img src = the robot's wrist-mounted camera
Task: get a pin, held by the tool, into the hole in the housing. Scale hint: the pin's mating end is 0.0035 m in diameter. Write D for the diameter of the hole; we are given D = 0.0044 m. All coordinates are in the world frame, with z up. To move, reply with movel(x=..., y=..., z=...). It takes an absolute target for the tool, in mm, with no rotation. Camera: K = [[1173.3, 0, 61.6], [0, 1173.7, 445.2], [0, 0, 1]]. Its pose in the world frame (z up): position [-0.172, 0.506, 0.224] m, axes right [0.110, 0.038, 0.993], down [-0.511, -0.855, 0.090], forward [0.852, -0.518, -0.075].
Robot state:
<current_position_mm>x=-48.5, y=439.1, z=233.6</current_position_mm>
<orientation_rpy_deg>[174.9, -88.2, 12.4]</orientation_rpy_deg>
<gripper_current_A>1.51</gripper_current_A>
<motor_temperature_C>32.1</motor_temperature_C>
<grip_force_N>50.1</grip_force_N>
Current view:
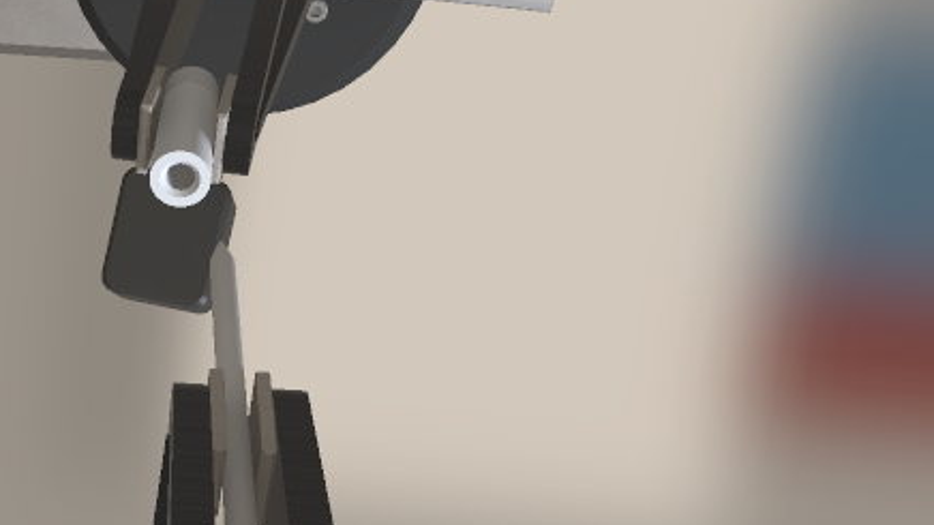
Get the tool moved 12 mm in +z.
movel(x=-48.5, y=439.1, z=245.6)

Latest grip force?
50.1 N
